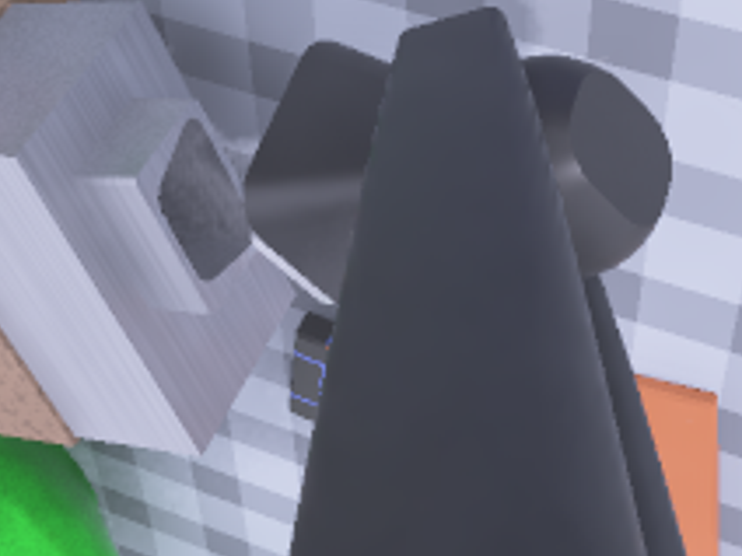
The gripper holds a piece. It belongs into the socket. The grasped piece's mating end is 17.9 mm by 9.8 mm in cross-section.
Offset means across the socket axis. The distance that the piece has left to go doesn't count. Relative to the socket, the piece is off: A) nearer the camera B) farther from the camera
A

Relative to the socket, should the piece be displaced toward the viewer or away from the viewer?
Away from the viewer

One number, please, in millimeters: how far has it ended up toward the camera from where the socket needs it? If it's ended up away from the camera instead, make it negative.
+5.3 mm

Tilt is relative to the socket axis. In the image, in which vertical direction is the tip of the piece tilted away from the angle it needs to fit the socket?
Down

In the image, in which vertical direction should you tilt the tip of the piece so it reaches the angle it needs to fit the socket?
Up

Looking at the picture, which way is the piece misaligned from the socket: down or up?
Down

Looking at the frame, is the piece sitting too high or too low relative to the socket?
Too low

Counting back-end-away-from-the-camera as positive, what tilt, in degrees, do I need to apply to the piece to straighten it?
15 degrees

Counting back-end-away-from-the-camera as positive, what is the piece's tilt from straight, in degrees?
-15 degrees

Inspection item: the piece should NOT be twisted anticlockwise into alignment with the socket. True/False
True

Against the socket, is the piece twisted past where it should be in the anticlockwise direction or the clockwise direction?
anticlockwise
